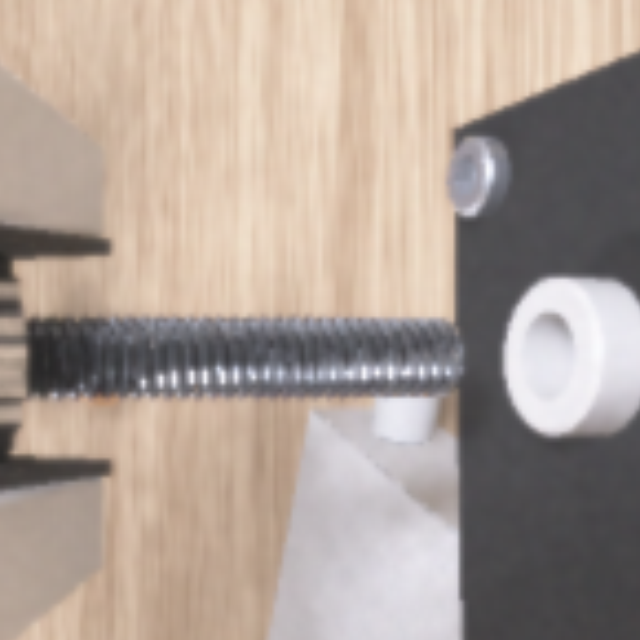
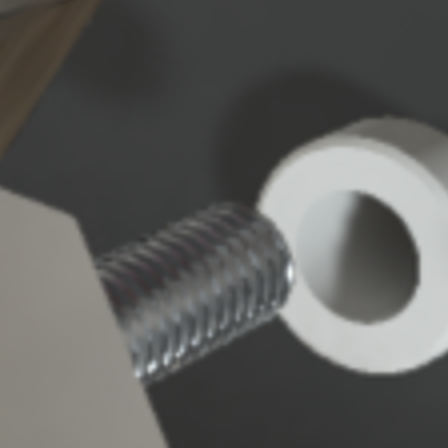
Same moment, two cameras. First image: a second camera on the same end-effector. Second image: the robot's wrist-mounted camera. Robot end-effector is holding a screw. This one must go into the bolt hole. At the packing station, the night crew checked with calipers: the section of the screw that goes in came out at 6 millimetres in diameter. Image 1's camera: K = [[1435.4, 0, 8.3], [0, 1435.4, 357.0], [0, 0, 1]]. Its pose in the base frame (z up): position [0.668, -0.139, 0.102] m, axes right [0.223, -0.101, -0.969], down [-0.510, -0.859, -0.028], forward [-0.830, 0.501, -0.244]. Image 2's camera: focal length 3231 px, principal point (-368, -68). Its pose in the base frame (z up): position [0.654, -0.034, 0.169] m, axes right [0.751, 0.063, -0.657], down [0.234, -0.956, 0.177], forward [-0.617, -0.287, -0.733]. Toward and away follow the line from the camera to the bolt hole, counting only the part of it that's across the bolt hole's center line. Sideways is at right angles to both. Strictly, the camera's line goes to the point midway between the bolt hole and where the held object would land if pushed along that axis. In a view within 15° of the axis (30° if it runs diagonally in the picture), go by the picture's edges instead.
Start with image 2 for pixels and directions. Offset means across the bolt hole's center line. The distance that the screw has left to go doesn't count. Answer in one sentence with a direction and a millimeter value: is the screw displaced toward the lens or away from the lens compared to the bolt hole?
It is displaced 1 mm away from the lens.

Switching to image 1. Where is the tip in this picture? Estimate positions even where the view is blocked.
(444, 357)

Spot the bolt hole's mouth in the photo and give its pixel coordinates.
(547, 355)

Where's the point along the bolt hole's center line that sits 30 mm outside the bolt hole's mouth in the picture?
(160, 343)

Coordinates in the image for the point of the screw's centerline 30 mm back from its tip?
(52, 357)

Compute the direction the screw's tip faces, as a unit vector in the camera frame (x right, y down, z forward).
[0.97, 0.00, 0.25]

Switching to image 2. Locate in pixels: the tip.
(241, 261)

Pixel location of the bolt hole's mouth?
(357, 257)

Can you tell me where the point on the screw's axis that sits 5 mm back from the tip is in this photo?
(181, 291)

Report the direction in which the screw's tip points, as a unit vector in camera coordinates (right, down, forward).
[0.67, -0.20, 0.72]

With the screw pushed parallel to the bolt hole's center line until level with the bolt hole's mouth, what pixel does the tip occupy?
(317, 224)

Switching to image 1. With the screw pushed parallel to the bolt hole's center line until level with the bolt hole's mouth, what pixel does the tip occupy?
(527, 360)
